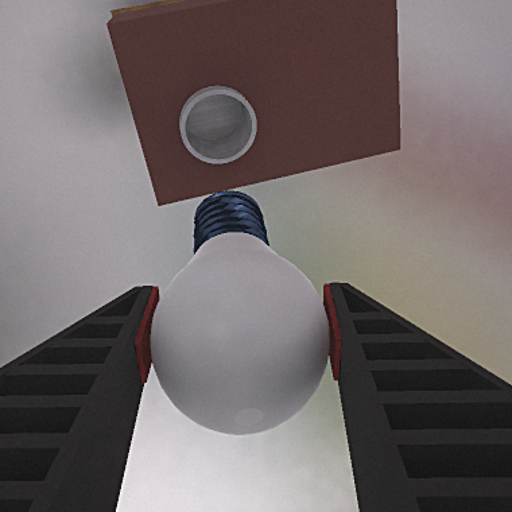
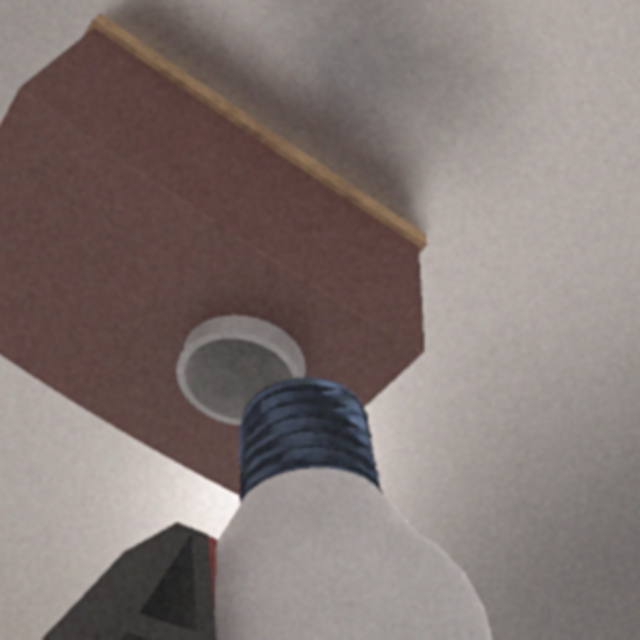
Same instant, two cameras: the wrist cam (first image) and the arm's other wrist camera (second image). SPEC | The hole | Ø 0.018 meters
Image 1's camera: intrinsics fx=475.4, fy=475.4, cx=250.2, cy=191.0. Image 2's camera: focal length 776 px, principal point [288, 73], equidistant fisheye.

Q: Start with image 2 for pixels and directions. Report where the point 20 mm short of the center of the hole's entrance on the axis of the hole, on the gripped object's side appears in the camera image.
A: [215, 471]

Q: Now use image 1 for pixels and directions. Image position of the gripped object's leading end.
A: [228, 218]

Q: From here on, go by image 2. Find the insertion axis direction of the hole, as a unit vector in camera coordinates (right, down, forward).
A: [0.12, -0.32, 0.94]

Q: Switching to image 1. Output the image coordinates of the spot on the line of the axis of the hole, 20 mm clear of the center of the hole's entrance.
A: [230, 152]

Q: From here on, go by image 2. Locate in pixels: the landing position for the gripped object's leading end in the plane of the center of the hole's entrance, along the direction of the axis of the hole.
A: [316, 331]

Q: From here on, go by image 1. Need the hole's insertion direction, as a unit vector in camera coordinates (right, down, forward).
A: [-0.19, -0.40, 0.90]

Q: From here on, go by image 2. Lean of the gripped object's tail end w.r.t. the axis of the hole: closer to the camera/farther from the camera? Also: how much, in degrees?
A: Closer, 3.6°

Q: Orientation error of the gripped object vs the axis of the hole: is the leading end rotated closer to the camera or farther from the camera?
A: Farther

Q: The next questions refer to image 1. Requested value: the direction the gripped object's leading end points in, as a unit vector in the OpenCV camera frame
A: [-0.10, -0.53, 0.84]

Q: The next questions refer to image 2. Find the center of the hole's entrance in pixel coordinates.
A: [238, 381]

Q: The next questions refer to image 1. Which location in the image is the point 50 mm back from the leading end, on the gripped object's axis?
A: [247, 403]

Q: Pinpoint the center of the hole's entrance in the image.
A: [219, 127]

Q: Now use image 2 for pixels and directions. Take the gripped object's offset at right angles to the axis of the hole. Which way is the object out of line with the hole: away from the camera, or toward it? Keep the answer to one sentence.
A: It is out of line toward the camera.

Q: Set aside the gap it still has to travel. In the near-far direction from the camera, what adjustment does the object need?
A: Move it farther from the camera.

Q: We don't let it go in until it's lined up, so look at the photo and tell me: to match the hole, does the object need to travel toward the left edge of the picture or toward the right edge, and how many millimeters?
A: Toward the left edge, 10.3 mm

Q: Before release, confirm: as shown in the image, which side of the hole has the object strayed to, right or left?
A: Right

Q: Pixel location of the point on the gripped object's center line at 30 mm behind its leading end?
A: [320, 608]

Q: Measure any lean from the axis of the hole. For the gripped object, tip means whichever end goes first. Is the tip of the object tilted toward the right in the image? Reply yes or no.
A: no

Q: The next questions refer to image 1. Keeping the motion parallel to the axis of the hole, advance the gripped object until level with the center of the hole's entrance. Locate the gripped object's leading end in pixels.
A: [218, 186]

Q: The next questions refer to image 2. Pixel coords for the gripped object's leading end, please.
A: [303, 421]

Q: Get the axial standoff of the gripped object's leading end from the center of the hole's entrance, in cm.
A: 1.98 cm
